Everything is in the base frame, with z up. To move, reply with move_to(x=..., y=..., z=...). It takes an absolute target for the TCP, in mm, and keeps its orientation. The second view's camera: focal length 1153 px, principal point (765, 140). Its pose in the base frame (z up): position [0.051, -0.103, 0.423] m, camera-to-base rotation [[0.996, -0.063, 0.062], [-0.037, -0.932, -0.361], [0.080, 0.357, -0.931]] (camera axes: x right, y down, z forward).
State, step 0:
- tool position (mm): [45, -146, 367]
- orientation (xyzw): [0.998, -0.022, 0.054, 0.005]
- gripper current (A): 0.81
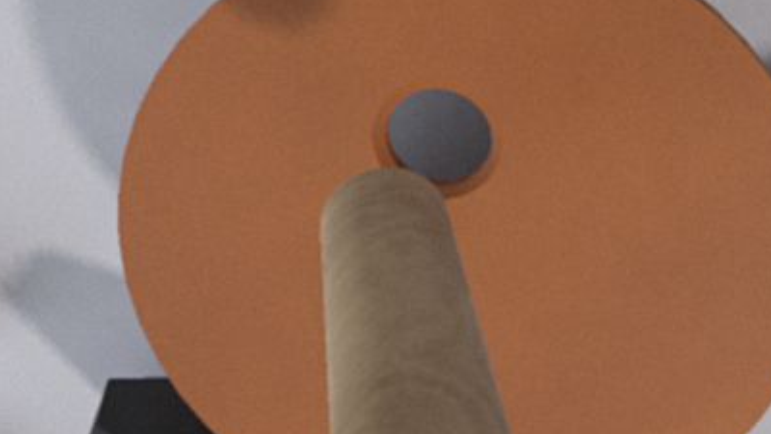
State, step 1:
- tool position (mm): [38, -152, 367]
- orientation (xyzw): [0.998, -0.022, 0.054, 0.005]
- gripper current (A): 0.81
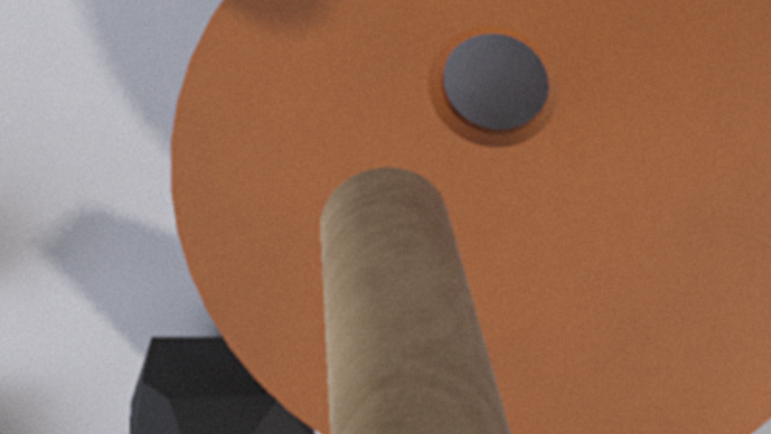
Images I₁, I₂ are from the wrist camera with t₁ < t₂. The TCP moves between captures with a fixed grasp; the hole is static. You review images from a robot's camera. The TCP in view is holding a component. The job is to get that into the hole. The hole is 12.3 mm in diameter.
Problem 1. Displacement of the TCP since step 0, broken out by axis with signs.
[-7, -6, 0]
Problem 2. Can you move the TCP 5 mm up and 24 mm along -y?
move_to(x=38, y=-176, z=372)
